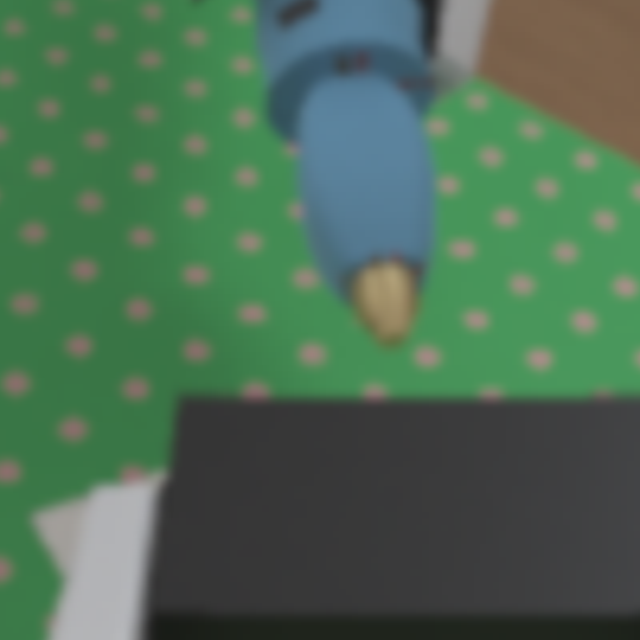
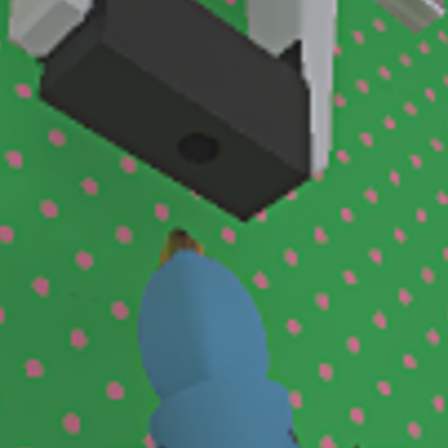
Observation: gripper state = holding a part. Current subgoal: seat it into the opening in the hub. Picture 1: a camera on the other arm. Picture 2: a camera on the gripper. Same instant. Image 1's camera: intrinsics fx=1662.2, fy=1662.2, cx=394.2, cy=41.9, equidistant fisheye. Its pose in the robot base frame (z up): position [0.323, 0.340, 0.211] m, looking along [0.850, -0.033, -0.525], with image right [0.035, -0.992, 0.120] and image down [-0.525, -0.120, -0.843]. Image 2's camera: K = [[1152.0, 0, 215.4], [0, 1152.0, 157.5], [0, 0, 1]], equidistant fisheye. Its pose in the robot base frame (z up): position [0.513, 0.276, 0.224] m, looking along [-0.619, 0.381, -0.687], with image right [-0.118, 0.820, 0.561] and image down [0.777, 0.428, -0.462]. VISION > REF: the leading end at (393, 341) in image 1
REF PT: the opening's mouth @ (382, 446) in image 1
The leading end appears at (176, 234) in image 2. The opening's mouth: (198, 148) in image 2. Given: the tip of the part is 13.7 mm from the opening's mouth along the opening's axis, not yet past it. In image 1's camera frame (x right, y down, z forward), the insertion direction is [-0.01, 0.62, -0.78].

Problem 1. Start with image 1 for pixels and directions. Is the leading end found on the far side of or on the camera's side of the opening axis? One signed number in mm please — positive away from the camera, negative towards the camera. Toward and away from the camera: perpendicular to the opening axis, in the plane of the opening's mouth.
2.9
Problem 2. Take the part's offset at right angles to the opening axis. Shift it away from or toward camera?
Toward
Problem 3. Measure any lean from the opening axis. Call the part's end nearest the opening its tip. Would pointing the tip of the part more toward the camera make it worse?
No
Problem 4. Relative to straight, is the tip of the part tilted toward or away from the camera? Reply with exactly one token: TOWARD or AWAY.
AWAY
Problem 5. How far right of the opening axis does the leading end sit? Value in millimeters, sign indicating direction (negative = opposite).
0.7
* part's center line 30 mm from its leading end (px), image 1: (346, 82)
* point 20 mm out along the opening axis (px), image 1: (386, 265)
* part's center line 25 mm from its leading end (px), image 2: (215, 397)
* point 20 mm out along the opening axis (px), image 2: (193, 265)
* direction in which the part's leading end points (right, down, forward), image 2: [-0.20, -0.71, 0.67]
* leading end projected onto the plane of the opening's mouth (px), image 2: (181, 156)
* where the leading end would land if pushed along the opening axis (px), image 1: (390, 468)
